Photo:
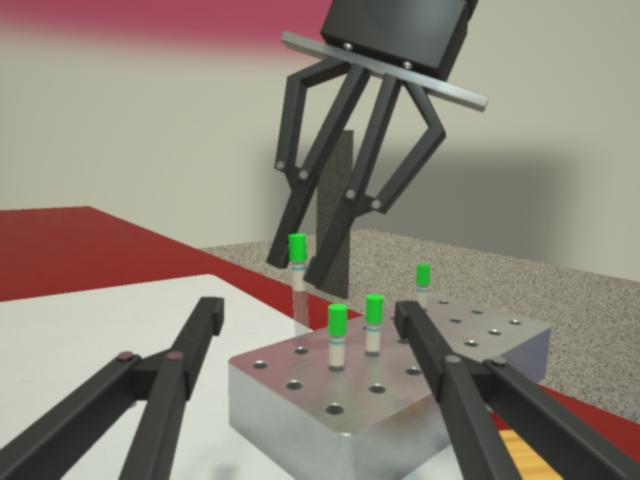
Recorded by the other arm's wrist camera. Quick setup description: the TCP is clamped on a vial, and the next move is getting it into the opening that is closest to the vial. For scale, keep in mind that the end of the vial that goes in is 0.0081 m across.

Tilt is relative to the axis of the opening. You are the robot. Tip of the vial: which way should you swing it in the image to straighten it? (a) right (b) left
b

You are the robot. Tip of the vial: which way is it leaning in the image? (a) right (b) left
a

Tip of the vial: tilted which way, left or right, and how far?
3° to the right
